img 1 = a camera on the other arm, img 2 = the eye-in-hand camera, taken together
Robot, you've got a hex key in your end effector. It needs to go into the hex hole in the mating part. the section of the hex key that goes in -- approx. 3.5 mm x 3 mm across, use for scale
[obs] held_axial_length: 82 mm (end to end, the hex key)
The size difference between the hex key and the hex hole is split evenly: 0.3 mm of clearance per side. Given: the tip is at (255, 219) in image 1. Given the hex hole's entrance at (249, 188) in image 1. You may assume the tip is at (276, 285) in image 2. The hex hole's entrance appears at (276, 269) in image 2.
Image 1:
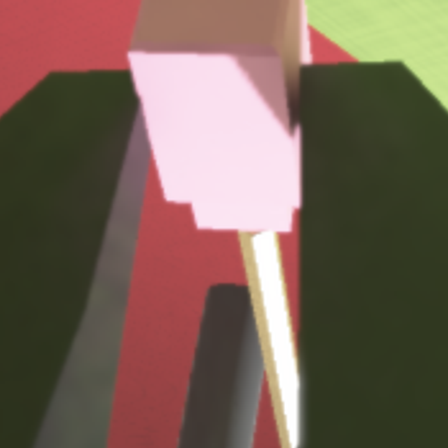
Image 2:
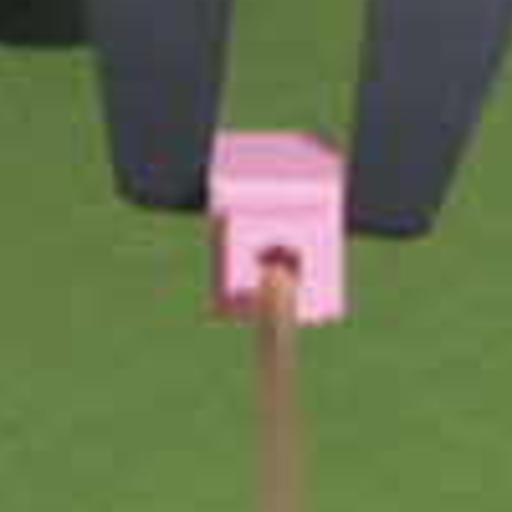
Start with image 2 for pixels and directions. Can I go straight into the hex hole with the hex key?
Yes. It's lined up and straight, so guide it straight in.
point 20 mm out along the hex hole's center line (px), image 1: (272, 310)
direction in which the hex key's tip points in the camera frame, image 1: [-0.05, -0.63, -0.77]
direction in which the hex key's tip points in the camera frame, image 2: [0.00, -0.39, 0.92]
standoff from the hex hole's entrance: 4.6 mm
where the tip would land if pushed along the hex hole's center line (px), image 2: (276, 269)
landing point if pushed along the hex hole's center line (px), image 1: (249, 188)
